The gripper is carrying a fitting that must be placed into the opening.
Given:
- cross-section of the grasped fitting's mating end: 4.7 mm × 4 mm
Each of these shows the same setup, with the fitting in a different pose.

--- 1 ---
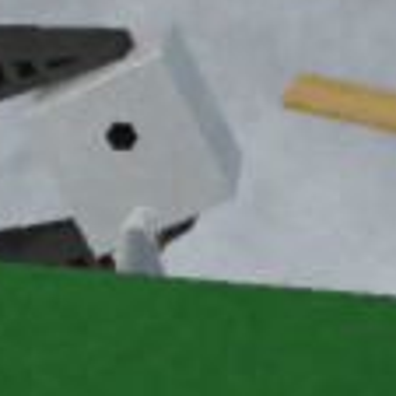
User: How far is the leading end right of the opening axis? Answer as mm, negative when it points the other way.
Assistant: +7.1
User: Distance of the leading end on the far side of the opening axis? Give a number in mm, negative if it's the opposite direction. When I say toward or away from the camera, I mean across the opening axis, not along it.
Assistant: +6.6
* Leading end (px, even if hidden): x=145, y=218
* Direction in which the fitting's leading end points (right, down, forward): [0.09, -0.32, 0.94]
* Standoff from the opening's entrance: 10.5 mm

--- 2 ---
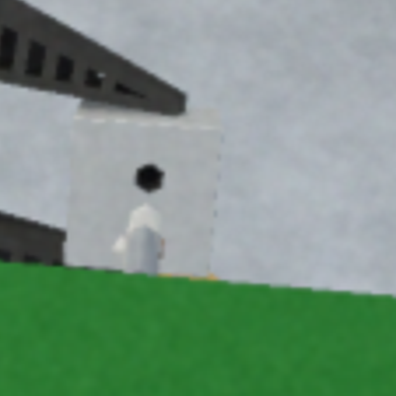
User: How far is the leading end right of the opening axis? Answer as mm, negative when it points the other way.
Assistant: 0.0
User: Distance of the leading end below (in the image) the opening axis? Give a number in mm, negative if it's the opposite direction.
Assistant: 0.0
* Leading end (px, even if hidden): x=145, y=218
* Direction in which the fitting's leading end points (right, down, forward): [0.09, -0.32, 0.94]
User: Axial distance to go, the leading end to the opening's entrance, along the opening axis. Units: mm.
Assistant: Unclear from nearly end-on: probably 6 to 27 mm. A look from the side would help.
